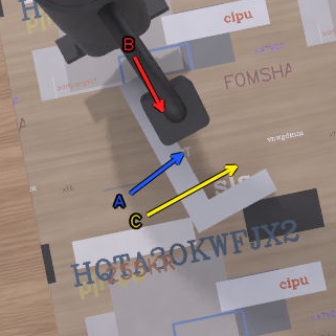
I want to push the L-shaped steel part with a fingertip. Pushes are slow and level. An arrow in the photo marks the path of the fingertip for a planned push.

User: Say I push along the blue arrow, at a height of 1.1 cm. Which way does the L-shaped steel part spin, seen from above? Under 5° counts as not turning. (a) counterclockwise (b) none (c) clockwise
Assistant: c
